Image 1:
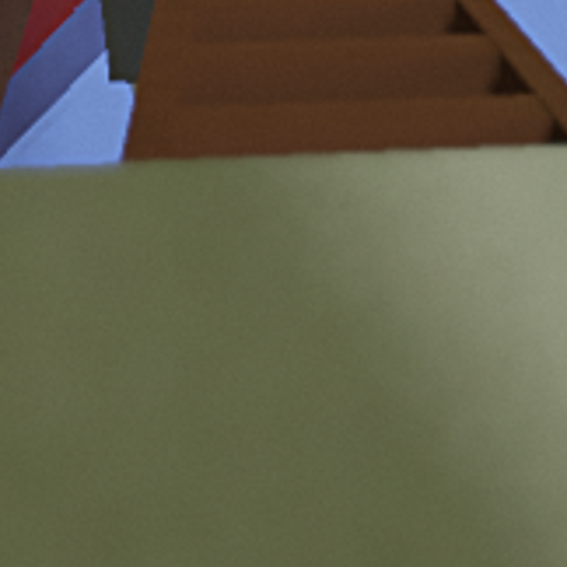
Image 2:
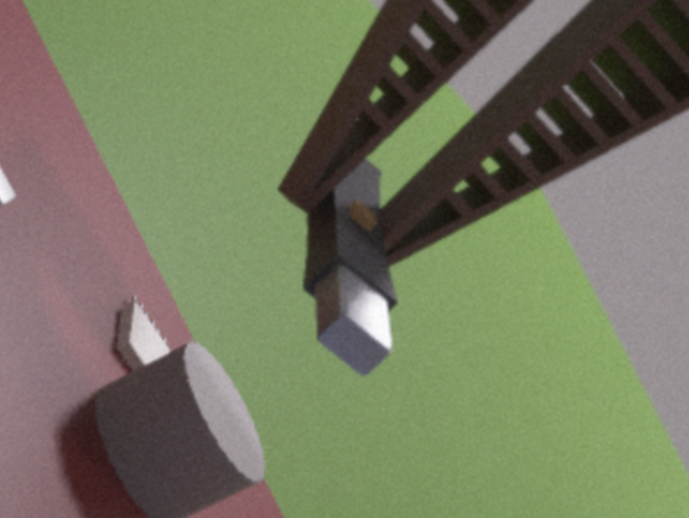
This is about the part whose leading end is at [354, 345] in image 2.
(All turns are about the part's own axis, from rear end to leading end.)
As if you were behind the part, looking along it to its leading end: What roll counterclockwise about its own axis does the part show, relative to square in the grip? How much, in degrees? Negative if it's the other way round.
-7

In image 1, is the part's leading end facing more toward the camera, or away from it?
Away
